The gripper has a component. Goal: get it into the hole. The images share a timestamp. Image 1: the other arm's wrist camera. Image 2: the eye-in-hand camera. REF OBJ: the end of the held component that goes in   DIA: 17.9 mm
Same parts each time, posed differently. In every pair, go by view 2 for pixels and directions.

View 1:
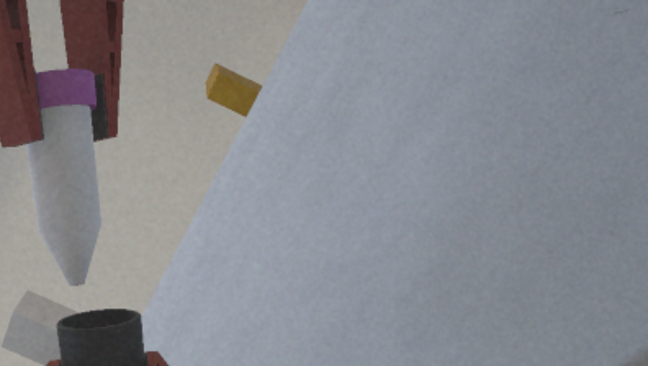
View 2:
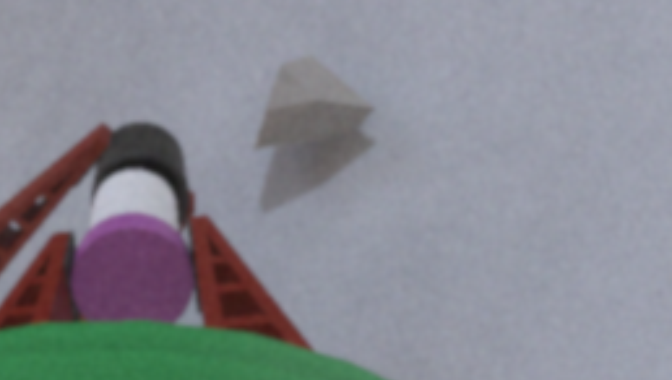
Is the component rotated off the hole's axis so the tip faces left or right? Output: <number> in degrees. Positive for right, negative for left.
0
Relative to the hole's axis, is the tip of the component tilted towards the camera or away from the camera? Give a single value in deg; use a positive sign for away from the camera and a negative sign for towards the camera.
0
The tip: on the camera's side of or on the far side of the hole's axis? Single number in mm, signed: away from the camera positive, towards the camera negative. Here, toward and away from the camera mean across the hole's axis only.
-7
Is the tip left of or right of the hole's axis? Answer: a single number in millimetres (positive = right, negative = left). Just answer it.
-1
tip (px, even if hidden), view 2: (135, 184)
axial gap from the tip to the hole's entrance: 9 mm

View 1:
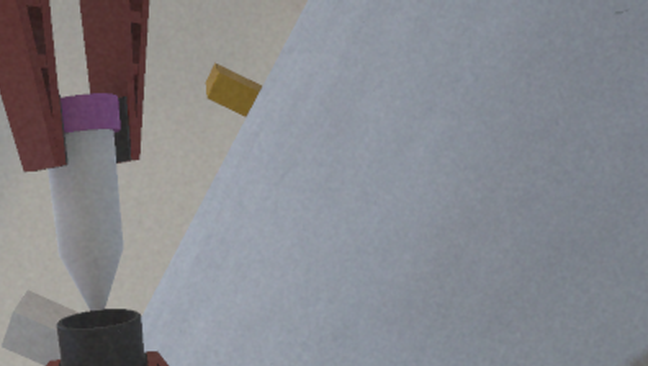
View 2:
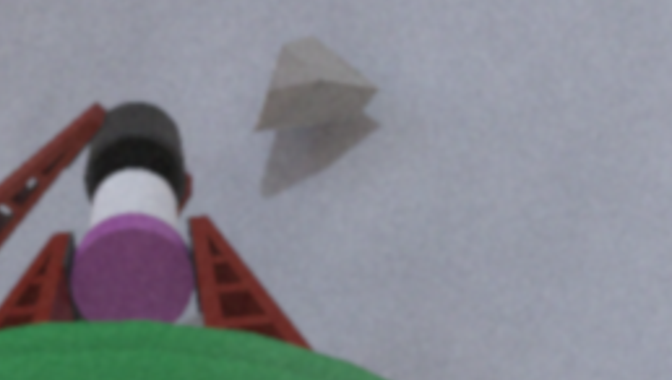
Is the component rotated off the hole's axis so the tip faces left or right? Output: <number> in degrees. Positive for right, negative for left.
0
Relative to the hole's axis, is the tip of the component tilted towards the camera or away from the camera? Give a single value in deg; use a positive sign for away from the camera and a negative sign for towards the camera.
0
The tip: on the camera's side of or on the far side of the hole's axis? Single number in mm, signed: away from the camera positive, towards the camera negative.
0
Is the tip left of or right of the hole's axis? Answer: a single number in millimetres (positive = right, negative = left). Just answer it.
0
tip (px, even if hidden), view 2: (135, 184)
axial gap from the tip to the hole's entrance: 3 mm
